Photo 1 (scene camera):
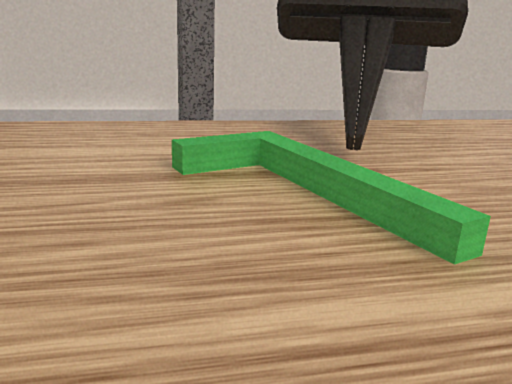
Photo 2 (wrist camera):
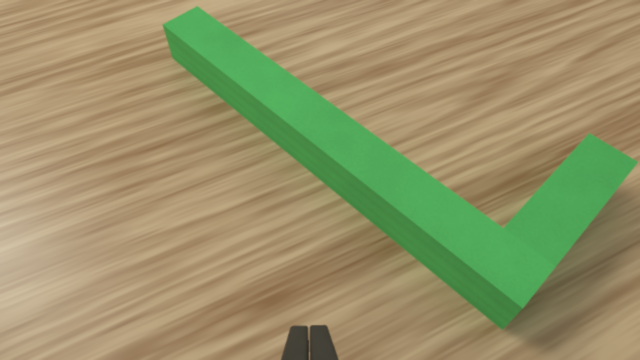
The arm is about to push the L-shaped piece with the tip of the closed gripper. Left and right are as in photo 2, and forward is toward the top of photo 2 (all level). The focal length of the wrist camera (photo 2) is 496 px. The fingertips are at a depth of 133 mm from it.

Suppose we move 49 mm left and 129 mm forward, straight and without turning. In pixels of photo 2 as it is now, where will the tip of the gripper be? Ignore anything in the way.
(196, 35)

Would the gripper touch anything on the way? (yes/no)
yes

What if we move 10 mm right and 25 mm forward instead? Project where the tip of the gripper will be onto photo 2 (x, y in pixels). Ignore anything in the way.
(343, 264)
